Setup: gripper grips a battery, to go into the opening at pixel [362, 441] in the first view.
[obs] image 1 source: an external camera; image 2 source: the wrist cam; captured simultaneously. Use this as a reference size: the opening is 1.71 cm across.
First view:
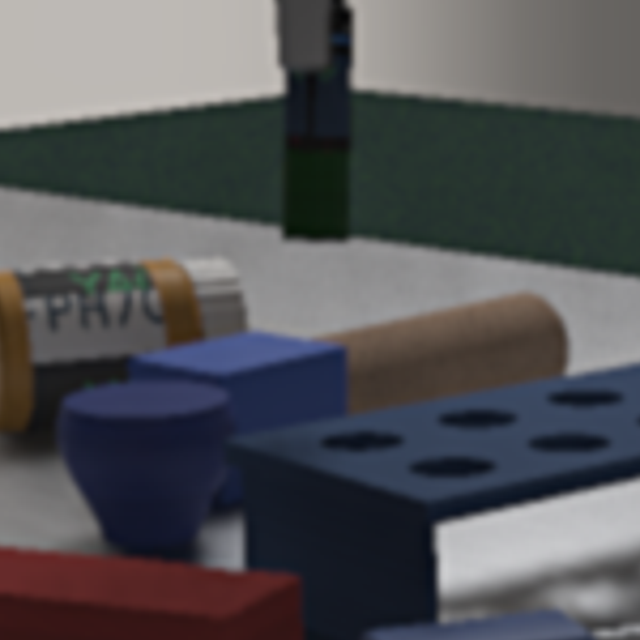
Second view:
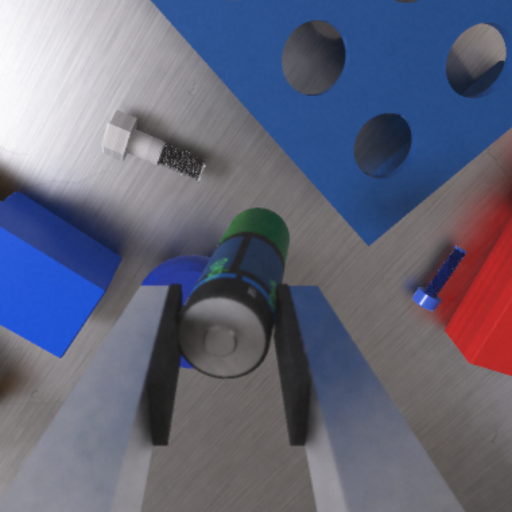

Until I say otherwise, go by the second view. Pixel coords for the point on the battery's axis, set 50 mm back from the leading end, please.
(221, 338)
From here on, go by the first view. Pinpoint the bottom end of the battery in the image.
(314, 241)
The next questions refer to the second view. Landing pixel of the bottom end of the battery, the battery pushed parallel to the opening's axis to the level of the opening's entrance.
(252, 199)
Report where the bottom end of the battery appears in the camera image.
(258, 238)
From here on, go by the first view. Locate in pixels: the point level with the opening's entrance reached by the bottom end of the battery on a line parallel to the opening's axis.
(318, 402)
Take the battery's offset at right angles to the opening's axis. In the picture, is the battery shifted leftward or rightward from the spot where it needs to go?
It's shifted leftward.
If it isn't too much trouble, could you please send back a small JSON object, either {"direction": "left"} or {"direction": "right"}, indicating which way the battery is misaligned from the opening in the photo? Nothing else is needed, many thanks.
{"direction": "left"}
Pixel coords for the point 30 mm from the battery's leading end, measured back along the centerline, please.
(318, 100)
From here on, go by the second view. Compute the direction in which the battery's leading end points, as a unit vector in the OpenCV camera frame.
[0.16, -0.45, 0.88]
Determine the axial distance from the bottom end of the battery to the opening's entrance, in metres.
0.0348 m
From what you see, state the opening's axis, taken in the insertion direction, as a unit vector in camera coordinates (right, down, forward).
[0.00, -0.48, 0.88]
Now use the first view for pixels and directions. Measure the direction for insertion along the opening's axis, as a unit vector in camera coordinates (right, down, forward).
[-0.01, 0.99, 0.17]
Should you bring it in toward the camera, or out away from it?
In toward the camera
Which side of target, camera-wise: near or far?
Far.
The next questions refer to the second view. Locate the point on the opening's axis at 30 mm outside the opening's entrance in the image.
(419, 169)
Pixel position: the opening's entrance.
(385, 146)
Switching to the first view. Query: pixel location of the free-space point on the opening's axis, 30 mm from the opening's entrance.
(359, 295)
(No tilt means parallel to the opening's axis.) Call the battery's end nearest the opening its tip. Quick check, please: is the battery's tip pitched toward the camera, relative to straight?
Yes
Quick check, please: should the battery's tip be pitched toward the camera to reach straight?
No
